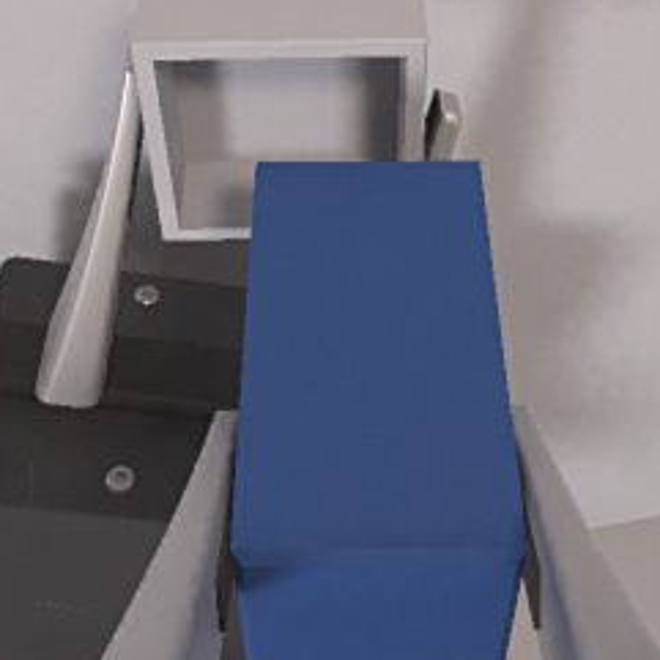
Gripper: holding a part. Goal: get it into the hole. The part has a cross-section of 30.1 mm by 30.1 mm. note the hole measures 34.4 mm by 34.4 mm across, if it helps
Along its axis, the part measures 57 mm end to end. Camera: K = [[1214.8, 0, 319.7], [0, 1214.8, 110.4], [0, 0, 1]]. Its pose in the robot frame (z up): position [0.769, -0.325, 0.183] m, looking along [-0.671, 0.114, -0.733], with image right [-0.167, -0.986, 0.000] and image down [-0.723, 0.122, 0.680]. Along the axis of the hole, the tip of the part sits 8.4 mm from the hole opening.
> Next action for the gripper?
Move the part 12 mm left and 8 mm to the near side. Then push it straight in.

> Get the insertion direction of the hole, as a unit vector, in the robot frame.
[0.00, 0.00, -1.00]

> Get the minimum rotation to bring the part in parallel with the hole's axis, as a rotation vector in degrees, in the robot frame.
[0, 0, 0]

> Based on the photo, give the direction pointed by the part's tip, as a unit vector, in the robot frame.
[0.00, -0.01, -1.00]

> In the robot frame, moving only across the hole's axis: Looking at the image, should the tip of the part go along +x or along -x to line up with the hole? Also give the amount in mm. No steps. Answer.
+x, 10 mm

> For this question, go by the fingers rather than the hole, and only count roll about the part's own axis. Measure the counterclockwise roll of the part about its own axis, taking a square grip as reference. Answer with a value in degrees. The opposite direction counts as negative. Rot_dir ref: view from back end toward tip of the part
-1

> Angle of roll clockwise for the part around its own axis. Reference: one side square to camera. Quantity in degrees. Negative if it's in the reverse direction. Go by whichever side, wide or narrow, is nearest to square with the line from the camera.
+1

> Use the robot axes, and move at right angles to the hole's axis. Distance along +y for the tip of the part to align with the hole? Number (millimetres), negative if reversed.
+10
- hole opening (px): [285, 148]
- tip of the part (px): [366, 229]
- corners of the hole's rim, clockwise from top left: [152, 60], [407, 55], [402, 226], [178, 229]
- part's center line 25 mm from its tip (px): [370, 375]
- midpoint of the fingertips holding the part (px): [373, 429]
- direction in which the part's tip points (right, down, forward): [0.01, -0.68, 0.73]
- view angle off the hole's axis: 45°
